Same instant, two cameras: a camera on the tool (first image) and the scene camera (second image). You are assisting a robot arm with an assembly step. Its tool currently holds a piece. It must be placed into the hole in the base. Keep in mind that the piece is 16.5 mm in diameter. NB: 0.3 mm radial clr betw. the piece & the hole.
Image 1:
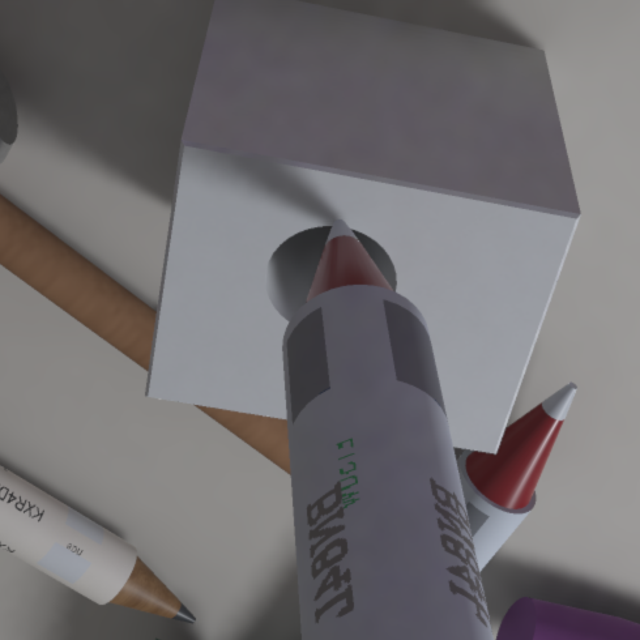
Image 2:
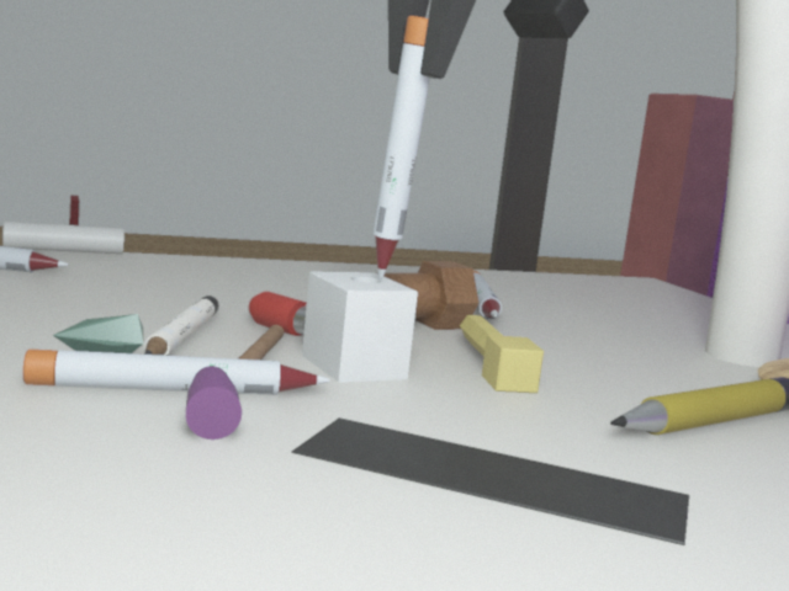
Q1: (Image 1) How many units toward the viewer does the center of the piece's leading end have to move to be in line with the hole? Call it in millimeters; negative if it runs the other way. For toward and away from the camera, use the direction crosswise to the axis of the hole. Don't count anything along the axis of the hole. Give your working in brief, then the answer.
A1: Image 1: leading end at [339, 225], hole at [331, 282]
Image 2: leading end at [380, 279], hole at [366, 279]
Let g be the gap along the axis, d the offset away from image 1's camera, and s the offset to the right in image 1
s ≈ 0.8 mm
In image 1 it looks -7.3 mm out along the axis: 0.56 g + 0.83 d = -7.3
In image 2 it looks 1.1 mm out along the axis: 0.98 g - 0.1 d - 0.15 s = 1.1
Solving: g = 0.3 mm, d = -9.0 mm
So: -9.0
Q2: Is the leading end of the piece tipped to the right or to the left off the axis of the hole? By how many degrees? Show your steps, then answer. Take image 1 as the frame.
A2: Leading end at [339, 225]
50 mm back along its center line: [377, 498]
If it were straight, that would be at [327, 497]
The difference has a component of 49.8 px to the right
At about 10.27 px/mm, that's 49.8 / 10.27 = 4.8 mm
Its tail end leans asin(4.8 / 50) = 6° that way, so its leading end points to the left
So: left, 6 degrees
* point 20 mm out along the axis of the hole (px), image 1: [326, 376]
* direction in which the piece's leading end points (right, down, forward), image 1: [-0.09, -0.61, 0.79]
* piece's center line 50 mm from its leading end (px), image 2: [394, 191]
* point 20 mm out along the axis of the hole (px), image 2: [369, 244]
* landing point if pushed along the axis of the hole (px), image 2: [380, 279]
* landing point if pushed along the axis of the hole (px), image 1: [339, 224]
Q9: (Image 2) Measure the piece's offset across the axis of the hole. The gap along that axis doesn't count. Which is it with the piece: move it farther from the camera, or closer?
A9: Move it closer to the camera, 4.7 mm.
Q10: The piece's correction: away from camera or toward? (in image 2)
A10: Toward the camera.
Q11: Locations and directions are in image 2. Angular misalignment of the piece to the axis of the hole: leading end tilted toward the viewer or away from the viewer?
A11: away
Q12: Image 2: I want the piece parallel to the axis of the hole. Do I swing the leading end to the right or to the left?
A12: right
